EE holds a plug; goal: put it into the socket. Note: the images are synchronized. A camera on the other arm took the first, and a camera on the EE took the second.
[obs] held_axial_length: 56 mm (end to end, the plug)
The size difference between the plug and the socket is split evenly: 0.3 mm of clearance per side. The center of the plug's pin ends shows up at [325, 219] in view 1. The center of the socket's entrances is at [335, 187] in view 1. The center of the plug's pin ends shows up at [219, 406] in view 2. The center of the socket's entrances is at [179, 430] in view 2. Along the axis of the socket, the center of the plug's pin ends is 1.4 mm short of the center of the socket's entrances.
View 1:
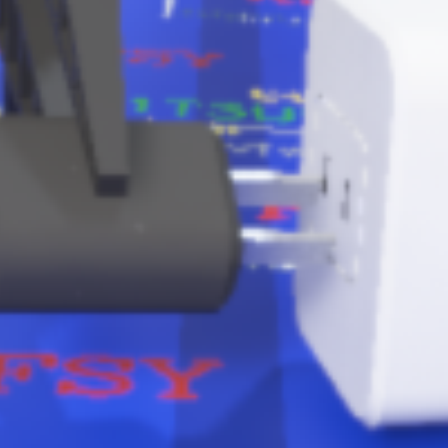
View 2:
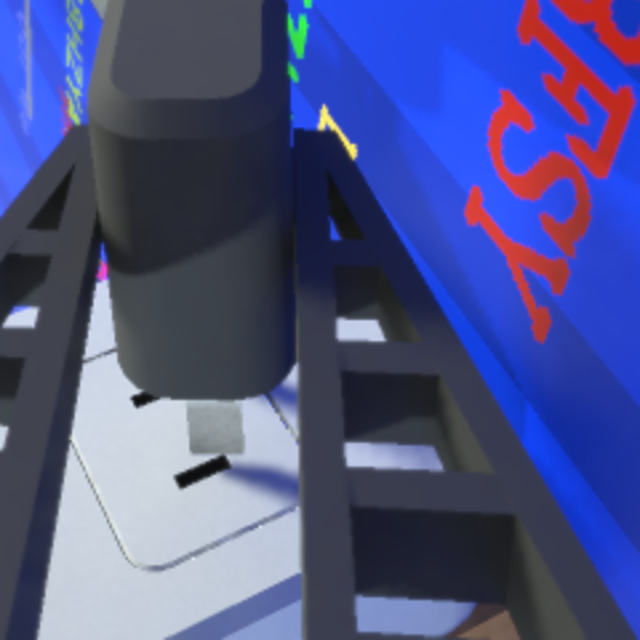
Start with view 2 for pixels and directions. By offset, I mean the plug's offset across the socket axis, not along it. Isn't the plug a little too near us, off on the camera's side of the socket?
No

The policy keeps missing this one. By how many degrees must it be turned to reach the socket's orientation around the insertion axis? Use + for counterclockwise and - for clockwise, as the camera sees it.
30°

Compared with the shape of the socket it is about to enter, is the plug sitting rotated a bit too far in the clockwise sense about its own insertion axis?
Yes

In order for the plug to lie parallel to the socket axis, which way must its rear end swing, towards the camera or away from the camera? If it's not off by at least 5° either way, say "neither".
neither

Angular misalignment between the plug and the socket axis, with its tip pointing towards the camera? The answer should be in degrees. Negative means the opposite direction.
-1

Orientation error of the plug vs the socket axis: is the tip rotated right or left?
Right

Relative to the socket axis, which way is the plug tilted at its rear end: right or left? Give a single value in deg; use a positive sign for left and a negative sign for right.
+2
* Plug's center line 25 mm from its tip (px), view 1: [173, 216]
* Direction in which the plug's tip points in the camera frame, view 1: [0.92, -0.01, 0.38]
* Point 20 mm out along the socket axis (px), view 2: [173, 306]
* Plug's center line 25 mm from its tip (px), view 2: [207, 250]
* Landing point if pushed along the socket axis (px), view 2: [219, 414]
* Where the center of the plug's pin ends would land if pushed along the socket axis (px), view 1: [333, 219]

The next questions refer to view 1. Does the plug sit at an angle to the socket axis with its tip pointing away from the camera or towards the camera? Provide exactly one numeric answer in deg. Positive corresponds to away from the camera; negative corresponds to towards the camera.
+1
